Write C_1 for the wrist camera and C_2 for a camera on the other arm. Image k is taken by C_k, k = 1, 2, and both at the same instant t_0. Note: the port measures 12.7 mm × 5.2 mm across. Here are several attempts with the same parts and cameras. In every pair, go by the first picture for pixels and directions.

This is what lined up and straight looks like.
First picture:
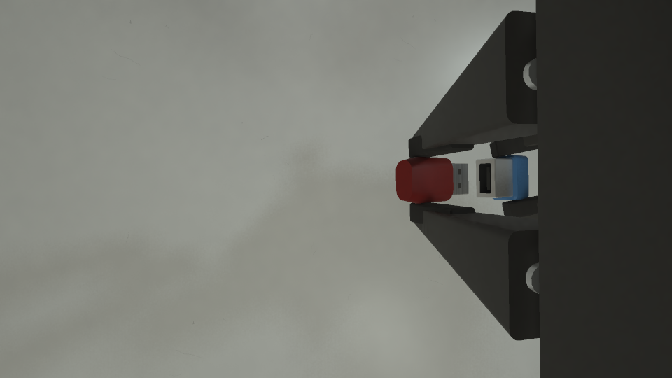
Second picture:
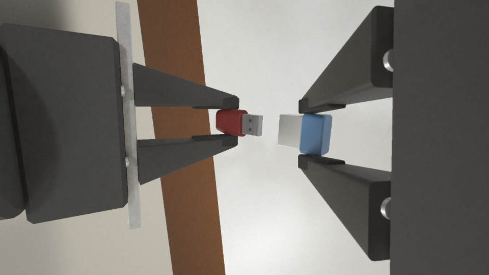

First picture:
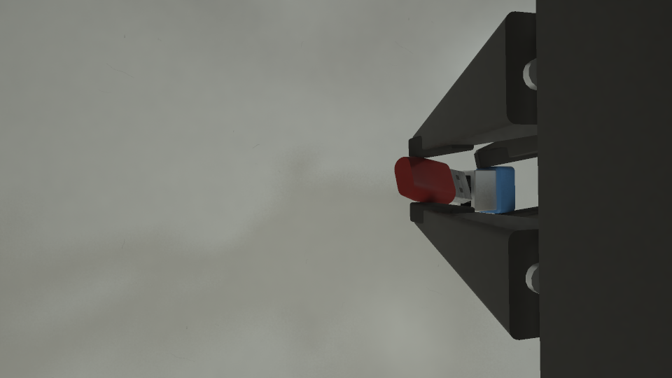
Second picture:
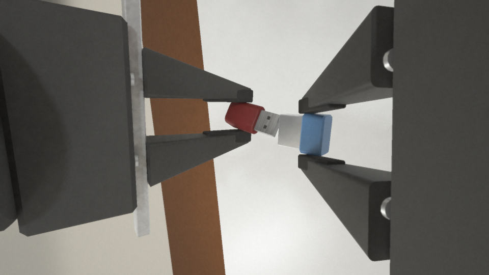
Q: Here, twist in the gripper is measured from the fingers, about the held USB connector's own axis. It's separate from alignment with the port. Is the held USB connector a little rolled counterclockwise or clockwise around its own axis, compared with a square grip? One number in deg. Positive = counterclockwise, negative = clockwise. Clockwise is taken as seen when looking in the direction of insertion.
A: 22.5
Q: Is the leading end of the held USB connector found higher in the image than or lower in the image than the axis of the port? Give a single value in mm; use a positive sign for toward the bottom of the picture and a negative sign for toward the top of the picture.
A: -1.3
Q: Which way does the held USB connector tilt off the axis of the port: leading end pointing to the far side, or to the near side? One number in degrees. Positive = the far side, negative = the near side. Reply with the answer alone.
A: 3.9
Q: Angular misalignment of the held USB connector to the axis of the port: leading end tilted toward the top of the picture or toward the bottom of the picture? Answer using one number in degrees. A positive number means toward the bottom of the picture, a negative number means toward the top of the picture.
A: 8.6
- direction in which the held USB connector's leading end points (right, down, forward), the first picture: [0.84, 0.12, 0.53]
